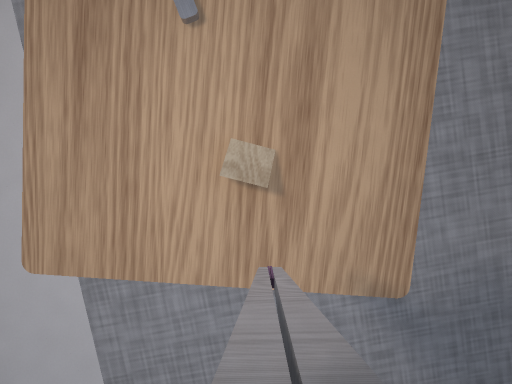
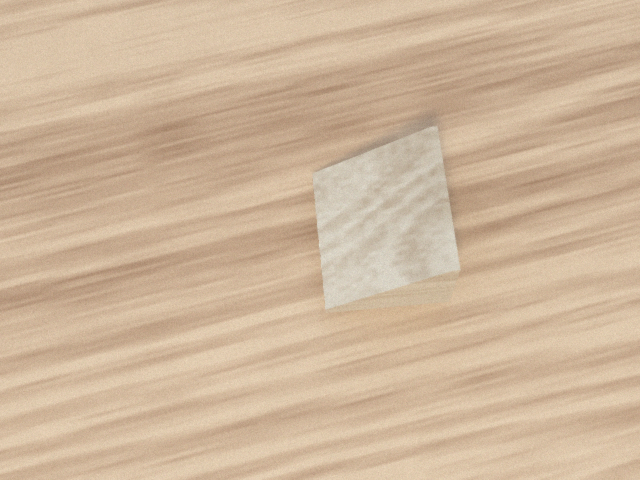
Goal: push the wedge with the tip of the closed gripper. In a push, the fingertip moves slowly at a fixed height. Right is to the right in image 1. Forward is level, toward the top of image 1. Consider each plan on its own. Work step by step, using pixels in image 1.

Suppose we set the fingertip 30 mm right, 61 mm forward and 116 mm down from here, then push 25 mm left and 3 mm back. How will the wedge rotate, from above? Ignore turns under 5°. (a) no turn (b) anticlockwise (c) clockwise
Center of mass: (247, 167)
Path: (293, 163) to (265, 166)
Looking along the push, its line passes 1 mm left of the center of mass.
That leaves almost no lever to turn it.
Answer: a

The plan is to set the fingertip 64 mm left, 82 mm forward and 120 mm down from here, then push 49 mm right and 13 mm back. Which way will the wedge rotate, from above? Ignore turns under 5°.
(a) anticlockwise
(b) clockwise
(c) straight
Center of mass: (247, 167)
Path: (193, 140) to (245, 154)
Looking along the push, its line passes 12 mm left of the center of mass.
Pushing on the left turns it clockwise.
Answer: b
